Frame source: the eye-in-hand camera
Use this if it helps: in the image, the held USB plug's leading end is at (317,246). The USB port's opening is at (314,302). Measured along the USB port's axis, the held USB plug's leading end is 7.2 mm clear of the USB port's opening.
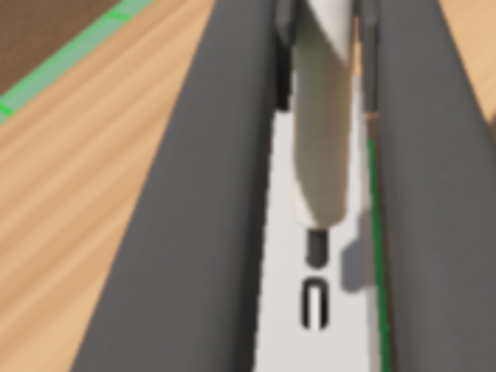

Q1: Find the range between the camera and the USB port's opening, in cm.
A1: 13.1 cm
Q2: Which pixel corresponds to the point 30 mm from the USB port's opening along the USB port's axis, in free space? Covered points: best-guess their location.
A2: (324,54)
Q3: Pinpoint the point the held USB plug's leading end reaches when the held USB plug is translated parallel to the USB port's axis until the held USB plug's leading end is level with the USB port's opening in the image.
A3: (314,302)
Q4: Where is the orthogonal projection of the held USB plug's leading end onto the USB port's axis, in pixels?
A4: (317,246)
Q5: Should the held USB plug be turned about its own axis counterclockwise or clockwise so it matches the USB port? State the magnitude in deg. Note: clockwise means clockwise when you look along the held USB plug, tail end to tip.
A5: 0.0°
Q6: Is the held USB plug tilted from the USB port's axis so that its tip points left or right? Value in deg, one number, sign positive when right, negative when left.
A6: 0.0
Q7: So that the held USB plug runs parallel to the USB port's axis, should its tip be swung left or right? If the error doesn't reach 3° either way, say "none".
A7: none
